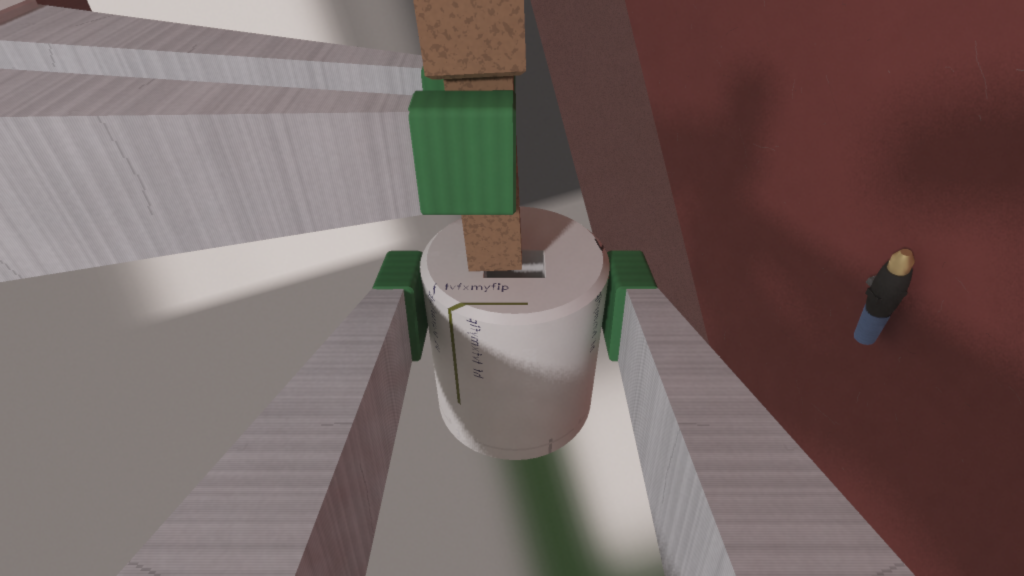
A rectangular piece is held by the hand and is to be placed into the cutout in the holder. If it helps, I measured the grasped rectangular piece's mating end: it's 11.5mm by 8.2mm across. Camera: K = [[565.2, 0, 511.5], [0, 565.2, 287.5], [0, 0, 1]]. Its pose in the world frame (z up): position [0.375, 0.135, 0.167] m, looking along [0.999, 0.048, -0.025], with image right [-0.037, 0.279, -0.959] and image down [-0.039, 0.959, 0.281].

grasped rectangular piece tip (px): (495, 258)
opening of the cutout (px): (514, 263)
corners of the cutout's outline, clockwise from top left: (485, 249), (543, 249), (545, 277), (483, 277)
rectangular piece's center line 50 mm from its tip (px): (474, 17)
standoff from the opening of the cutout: 0.8 mm
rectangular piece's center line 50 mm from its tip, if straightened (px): (488, 16)
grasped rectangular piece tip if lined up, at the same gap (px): (514, 260)
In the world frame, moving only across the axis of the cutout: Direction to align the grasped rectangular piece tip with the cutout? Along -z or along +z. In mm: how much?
-z, 3.9 mm
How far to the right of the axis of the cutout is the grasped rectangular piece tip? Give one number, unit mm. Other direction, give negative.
-4.2
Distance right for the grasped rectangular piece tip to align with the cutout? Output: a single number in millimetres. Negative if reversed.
+4.2
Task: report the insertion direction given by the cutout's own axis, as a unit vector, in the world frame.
[0.62, 0.76, 0.19]
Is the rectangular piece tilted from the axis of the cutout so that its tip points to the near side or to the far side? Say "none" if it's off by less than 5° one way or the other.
none
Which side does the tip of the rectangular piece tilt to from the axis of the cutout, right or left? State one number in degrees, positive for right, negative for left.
+3
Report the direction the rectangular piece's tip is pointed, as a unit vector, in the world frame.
[0.63, 0.76, 0.15]
